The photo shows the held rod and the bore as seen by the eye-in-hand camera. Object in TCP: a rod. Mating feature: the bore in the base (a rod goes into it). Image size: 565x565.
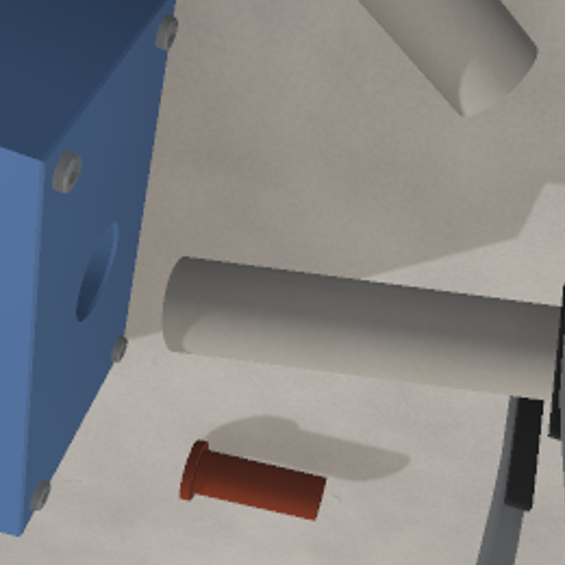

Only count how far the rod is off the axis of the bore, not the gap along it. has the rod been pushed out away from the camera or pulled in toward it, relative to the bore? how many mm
pulled in toward the camera, 5.1 mm

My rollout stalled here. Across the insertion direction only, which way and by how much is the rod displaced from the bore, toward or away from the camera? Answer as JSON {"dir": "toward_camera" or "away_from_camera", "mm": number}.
{"dir": "toward_camera", "mm": 5.1}

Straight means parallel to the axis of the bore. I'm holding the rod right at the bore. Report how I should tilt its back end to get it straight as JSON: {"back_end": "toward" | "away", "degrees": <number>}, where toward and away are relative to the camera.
{"back_end": "away", "degrees": 11}

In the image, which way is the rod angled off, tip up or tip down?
Tip down

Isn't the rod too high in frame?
No

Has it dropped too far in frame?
Yes

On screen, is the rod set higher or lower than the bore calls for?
lower
